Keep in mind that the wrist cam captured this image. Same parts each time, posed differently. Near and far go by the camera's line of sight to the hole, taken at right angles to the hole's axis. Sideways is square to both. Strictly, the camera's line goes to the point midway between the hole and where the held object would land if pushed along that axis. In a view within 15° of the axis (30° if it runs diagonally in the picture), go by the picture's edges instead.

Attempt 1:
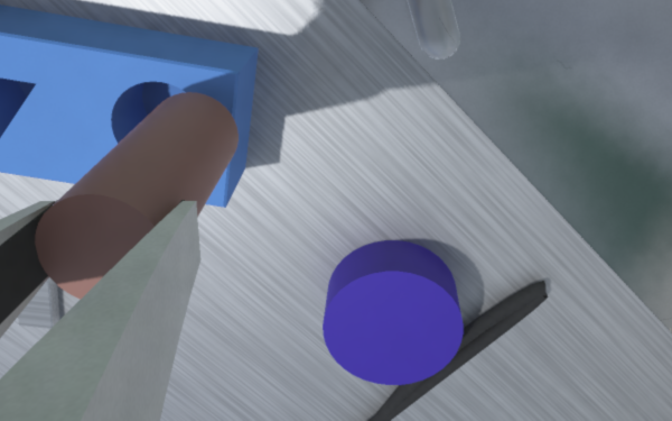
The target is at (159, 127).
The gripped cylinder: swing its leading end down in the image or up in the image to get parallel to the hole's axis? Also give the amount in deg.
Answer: 0 degrees
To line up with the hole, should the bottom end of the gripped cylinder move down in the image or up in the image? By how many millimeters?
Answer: Down, 0.8 mm
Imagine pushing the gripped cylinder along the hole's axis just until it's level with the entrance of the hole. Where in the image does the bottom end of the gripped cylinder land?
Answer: (201, 125)

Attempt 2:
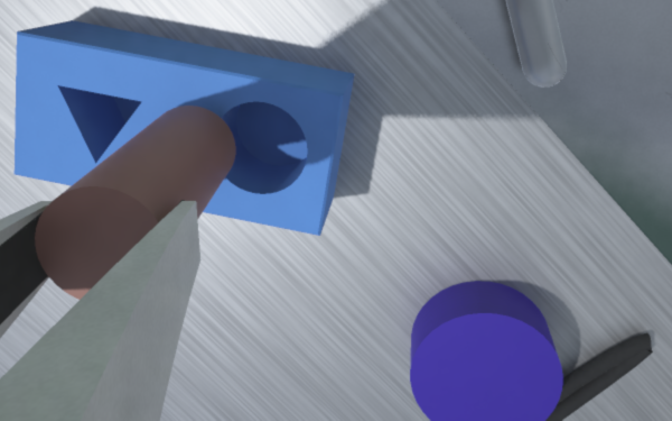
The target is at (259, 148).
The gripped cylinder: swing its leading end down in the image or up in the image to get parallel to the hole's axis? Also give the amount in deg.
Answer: 0 degrees
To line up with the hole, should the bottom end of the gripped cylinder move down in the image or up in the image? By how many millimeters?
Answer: Down, 1.3 mm
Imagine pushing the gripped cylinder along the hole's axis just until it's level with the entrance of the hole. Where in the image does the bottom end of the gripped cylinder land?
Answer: (197, 143)

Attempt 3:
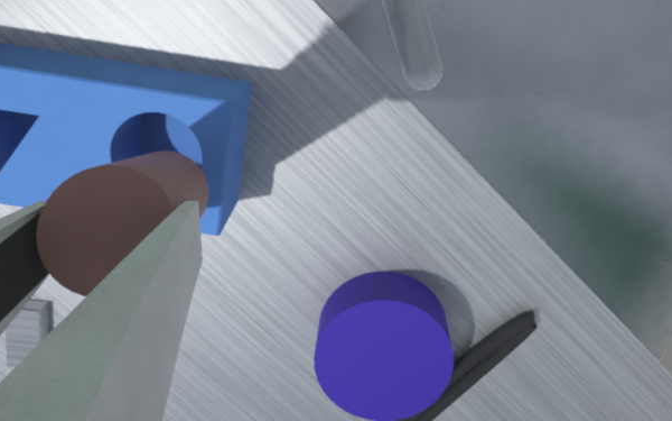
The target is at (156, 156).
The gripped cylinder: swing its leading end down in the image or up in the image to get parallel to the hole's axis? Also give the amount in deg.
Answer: Up, 17 degrees
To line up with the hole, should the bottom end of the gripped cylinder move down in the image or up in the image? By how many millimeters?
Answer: Up, 8.1 mm
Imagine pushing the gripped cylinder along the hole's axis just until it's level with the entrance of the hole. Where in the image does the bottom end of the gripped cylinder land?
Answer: (178, 177)

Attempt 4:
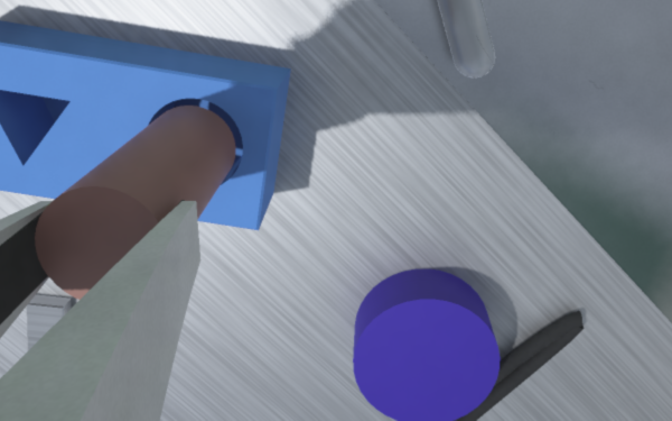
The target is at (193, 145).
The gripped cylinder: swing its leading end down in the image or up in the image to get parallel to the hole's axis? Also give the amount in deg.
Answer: 0 degrees
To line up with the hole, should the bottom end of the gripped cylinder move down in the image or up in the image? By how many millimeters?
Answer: 0.0 mm
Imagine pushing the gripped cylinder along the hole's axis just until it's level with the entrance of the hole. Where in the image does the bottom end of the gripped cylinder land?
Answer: (193, 145)

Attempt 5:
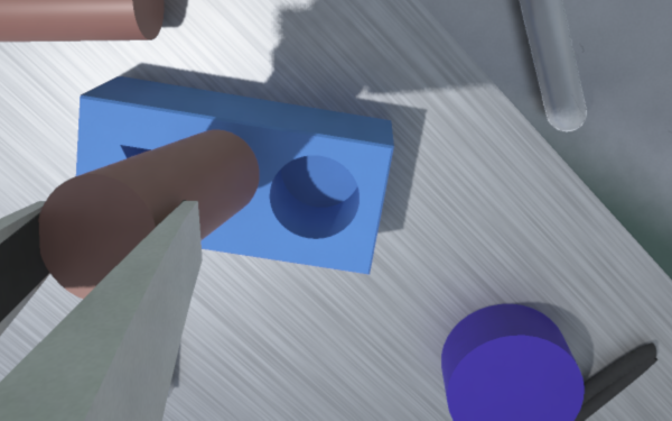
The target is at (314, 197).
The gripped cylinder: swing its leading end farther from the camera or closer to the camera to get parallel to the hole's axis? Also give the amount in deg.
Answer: Closer, 5 degrees
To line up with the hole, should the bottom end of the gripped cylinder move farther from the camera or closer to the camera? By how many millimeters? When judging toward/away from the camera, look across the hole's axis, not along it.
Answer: Farther, 1.3 mm
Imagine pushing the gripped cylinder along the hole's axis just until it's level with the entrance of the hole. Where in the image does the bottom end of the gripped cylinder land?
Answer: (227, 158)

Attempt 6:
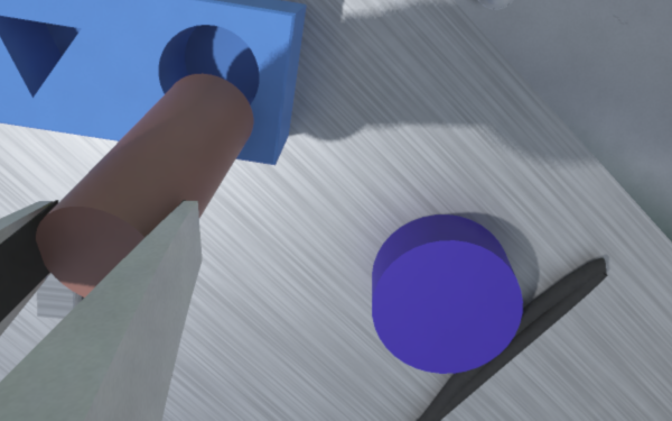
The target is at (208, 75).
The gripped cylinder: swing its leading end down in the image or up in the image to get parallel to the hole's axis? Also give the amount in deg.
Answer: Down, 13 degrees
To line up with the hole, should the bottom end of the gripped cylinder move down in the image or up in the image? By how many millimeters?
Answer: Up, 12.3 mm
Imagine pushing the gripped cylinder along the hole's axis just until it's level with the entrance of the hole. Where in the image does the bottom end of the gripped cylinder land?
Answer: (213, 110)

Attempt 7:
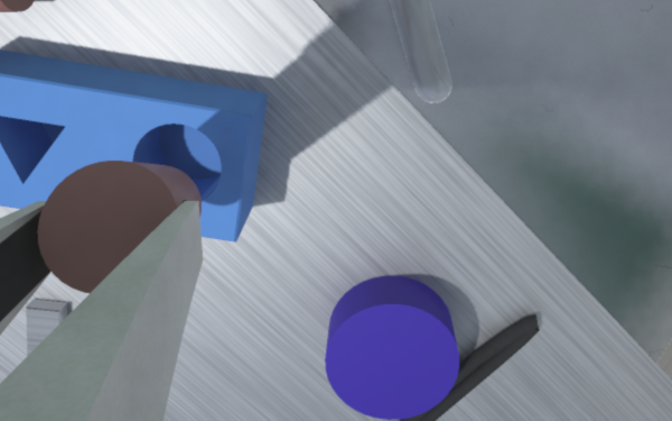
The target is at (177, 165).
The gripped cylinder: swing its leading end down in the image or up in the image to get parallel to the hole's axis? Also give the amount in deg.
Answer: Up, 22 degrees
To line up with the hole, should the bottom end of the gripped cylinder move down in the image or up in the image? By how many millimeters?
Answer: Up, 5.7 mm
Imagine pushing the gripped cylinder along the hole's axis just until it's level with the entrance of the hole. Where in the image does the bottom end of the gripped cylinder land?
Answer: (180, 180)

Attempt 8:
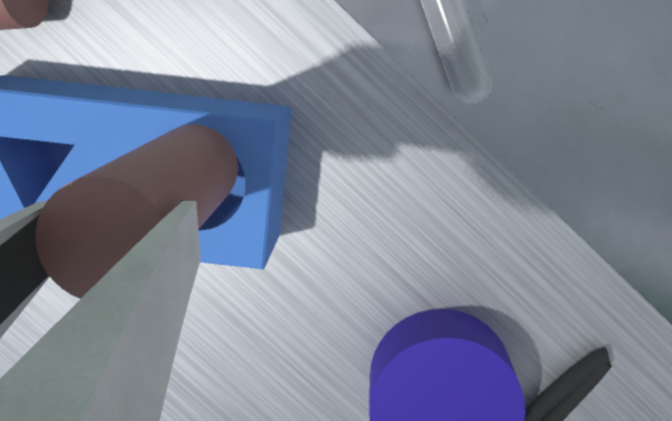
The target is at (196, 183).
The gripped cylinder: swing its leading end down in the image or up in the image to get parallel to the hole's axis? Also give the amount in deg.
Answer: 0 degrees
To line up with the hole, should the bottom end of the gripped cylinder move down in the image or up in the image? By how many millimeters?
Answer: Down, 5.6 mm
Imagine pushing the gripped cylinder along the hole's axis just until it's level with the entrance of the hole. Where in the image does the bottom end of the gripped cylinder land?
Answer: (194, 167)
